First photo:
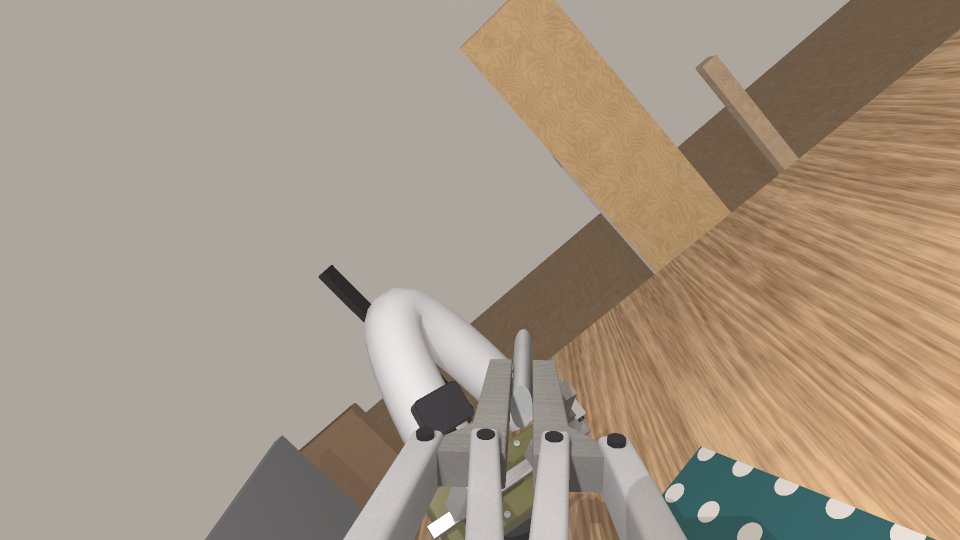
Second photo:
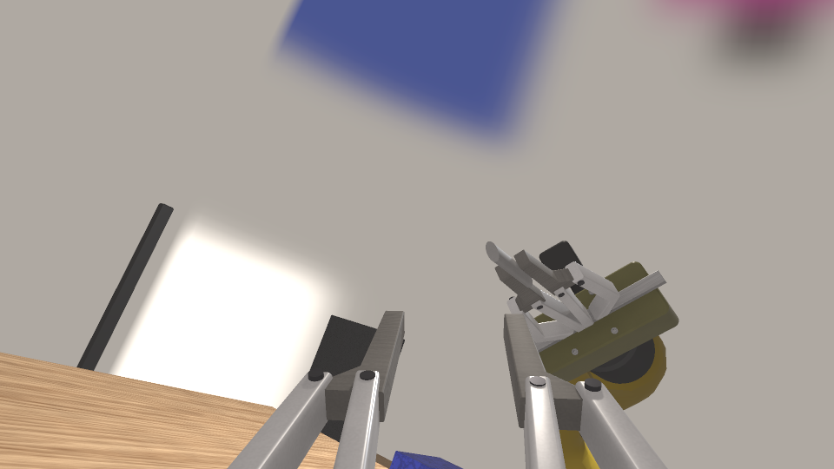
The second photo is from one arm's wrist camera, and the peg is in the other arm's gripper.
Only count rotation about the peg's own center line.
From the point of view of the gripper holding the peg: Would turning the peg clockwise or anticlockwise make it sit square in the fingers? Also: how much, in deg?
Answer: 0°

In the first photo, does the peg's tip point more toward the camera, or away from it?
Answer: Away
